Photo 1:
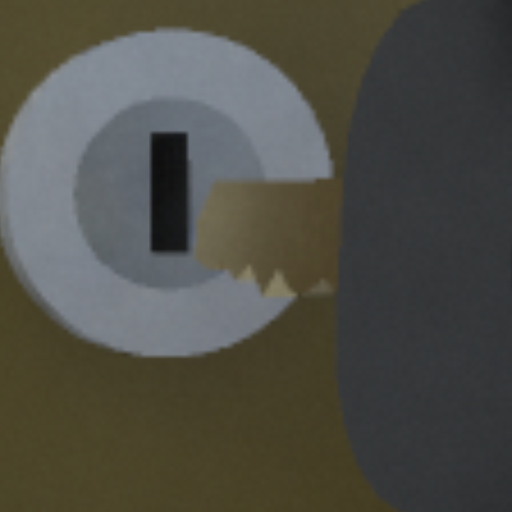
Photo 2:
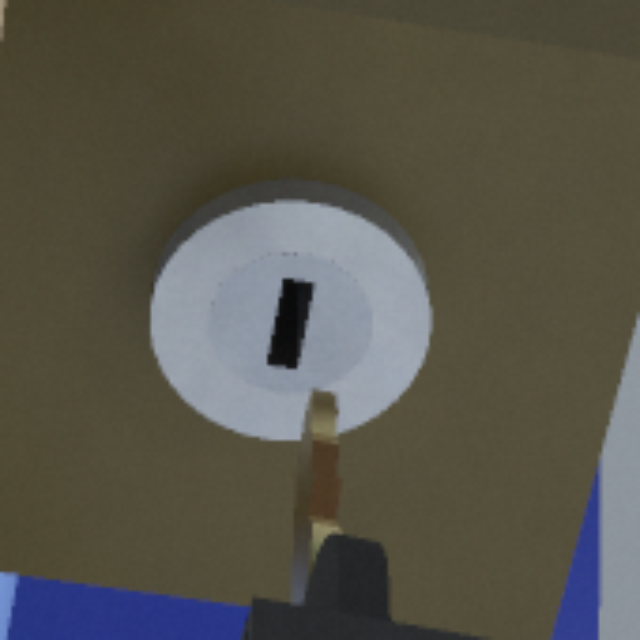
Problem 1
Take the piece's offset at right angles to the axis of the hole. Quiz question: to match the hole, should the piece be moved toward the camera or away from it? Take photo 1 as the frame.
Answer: Away from it

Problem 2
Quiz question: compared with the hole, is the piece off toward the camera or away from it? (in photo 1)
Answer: Toward it

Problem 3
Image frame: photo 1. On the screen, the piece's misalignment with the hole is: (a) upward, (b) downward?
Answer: (b) downward

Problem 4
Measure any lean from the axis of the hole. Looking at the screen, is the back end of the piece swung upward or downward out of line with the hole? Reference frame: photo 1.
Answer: downward

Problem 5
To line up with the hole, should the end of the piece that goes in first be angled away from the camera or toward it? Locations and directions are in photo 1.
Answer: away

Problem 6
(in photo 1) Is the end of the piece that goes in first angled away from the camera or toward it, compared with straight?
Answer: toward

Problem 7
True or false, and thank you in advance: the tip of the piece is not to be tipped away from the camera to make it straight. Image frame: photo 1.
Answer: False
